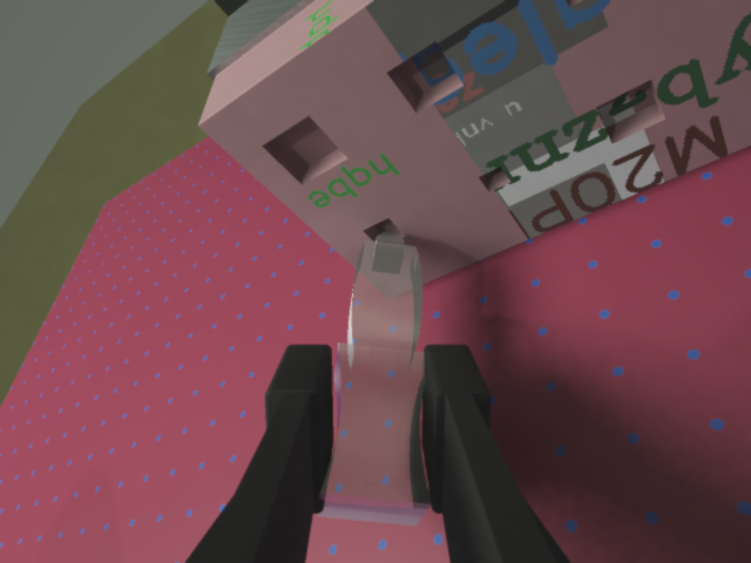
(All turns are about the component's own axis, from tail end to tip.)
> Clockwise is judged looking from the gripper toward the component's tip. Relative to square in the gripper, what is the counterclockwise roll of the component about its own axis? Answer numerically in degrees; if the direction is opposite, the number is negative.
-7
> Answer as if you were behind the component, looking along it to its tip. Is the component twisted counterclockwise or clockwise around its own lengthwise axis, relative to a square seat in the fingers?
clockwise
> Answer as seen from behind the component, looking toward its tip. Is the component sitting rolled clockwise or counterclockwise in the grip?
clockwise
